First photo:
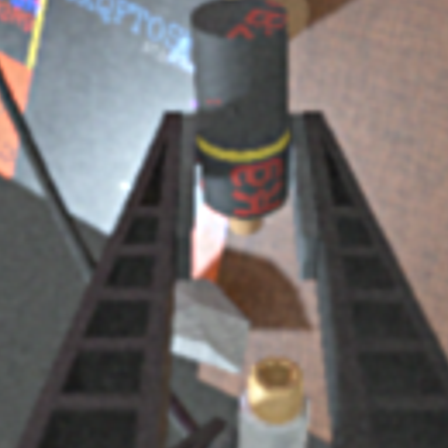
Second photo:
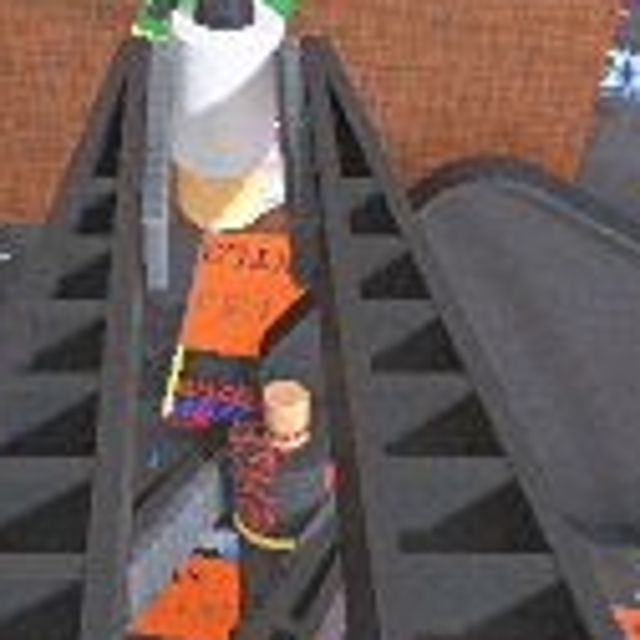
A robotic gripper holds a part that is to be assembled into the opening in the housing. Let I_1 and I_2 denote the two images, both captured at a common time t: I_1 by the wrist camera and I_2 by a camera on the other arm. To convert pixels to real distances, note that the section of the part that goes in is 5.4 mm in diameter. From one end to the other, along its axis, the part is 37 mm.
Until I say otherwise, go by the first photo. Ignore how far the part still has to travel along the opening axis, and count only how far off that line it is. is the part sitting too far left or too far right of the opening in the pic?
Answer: too far left

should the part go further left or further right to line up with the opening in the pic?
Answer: further right

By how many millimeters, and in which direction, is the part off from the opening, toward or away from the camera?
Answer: 5 mm away from the camera

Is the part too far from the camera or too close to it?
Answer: Too far from the camera, by 5 mm.

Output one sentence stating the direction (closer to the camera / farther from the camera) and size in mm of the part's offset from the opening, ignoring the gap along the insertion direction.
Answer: The part is 5 mm farther from the camera.

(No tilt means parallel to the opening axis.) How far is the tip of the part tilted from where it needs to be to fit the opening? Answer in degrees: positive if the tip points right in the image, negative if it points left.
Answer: +4°
